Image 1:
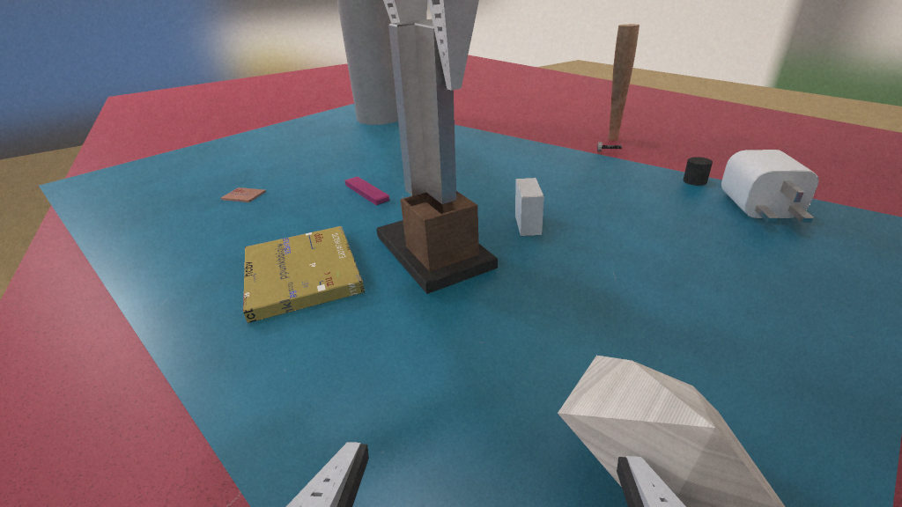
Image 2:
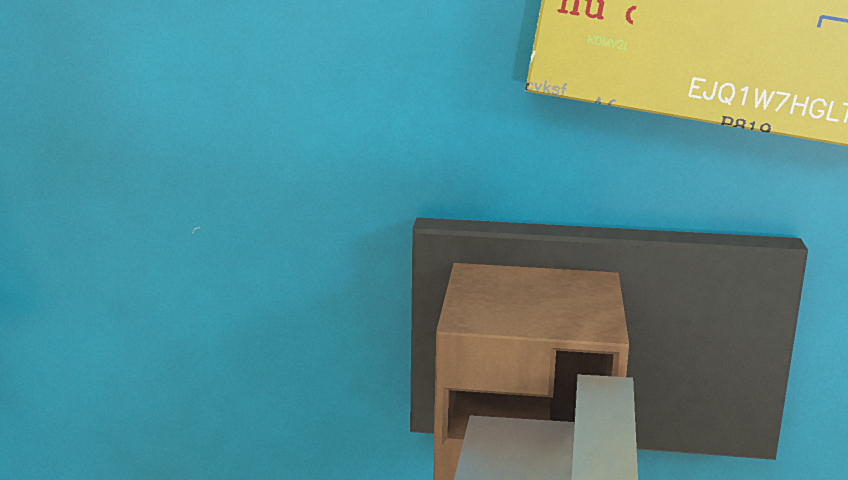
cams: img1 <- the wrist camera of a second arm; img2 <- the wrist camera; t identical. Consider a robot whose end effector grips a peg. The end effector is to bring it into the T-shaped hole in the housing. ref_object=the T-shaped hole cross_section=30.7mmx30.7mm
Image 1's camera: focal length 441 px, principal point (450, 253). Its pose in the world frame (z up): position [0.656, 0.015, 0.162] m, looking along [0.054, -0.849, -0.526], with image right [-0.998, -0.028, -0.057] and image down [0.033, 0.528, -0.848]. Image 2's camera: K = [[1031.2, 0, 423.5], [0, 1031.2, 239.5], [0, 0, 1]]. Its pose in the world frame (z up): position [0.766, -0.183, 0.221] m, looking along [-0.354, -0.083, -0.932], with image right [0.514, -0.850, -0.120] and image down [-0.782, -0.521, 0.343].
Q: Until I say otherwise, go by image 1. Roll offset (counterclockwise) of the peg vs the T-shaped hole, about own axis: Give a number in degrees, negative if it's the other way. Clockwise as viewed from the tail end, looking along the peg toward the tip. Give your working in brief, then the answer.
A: Across its tip, its midline runs from (417, 200) to (456, 188)
Matched to the T-shaped hole, that would run from (416, 199) to (457, 188)
So it's rolled about 2° counterclockwise
So: 2

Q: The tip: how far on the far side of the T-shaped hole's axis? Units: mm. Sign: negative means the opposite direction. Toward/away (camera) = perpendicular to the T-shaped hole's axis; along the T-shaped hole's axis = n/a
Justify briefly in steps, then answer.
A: Image 1: tip at (437, 194), T-shaped hole at (437, 201)
Image 2: tip at (548, 441), T-shaped hole at (526, 422)
Let g be the gap along the axis, d the offset away from image 1's camera, and s the offset to the right in image 1
s ≈ 0.0 mm
In image 1 it looks 4.6 mm out along the axis: 0.91 g + 0.42 d = 4.6
In image 2 it looks 4.3 mm across the axis (right is positive): 0.9 d - 0.43 s = 4.3
Solving: g = 2.8 mm, d = 4.8 mm
So: 4.8

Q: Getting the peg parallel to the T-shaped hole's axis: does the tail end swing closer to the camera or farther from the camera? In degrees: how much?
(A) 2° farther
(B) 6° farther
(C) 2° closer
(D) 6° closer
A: A

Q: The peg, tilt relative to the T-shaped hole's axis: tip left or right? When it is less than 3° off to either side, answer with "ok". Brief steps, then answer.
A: Tip at (437, 194)
50 mm back along its center line: (432, 114)
If it were straight, that would be at (431, 113)
The difference has a component of 1.8 px right
At about 1.76 px/mm, that's 1.8 / 1.76 = 1.0 mm
Its tail end leans asin(1.0 / 50) = 1° that way, so its tip points left
So: ok
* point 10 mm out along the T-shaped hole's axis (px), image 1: (436, 186)
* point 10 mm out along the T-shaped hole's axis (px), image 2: (525, 450)
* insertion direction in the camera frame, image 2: [0.12, -0.34, 0.93]
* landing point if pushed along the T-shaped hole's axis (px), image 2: (548, 434)
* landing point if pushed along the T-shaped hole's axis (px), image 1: (437, 198)
